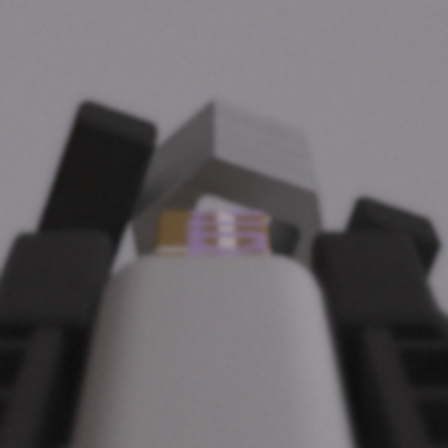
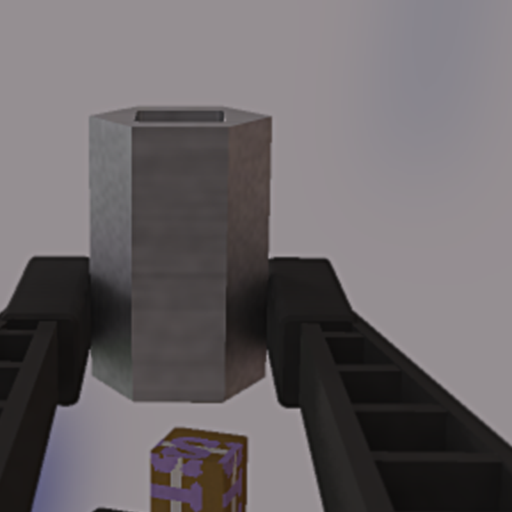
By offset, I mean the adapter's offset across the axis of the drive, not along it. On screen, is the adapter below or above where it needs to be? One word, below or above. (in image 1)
below

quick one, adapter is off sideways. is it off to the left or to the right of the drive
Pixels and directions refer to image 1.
to the right

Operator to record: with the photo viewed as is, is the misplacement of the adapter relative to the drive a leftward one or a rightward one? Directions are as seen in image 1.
Rightward
